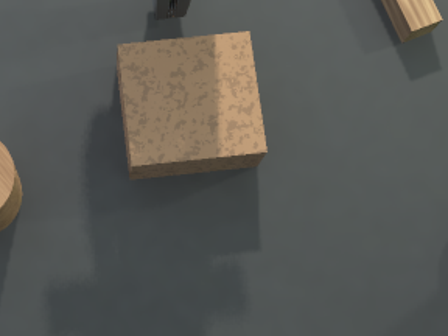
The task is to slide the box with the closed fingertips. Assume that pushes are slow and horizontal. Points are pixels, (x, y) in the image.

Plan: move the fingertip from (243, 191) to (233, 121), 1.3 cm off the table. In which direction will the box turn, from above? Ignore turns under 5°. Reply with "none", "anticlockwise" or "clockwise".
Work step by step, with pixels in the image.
In the image, it goes mostly up.
The center of mass is at (188, 106).
The push's line passes right of the center of mass.
Pushing up, right of the center of mass, turns it counterclockwise.
Answer: anticlockwise
